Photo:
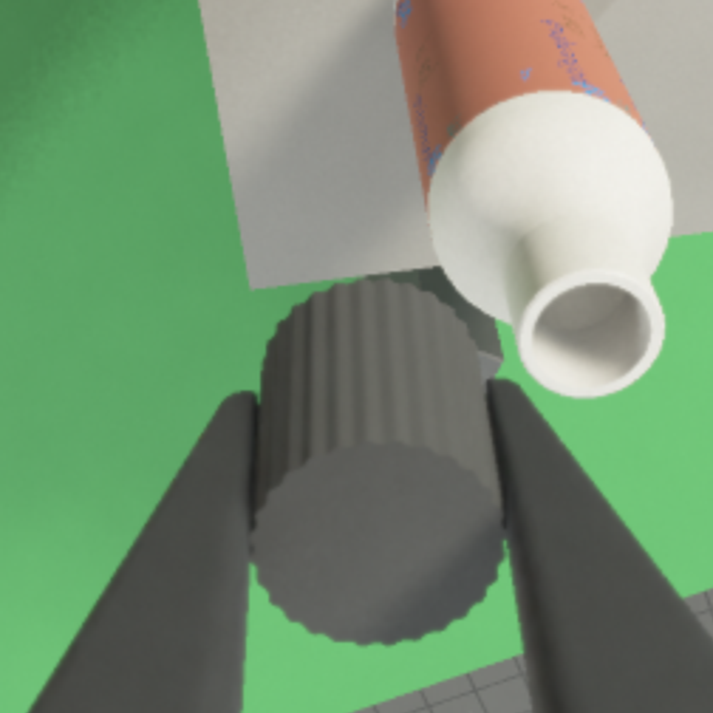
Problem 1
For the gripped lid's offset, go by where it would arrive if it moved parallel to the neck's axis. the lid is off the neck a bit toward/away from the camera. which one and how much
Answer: toward, 6.2 mm
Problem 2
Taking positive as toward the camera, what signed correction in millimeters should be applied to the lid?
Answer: -6.2 mm
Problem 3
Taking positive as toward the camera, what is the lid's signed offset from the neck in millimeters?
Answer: +6.2 mm
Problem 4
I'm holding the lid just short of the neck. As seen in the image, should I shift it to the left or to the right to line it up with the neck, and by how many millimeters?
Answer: To the right, 21.7 mm
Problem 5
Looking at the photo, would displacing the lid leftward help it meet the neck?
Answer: No
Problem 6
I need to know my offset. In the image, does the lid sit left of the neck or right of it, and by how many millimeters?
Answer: Left of it, 21.7 mm
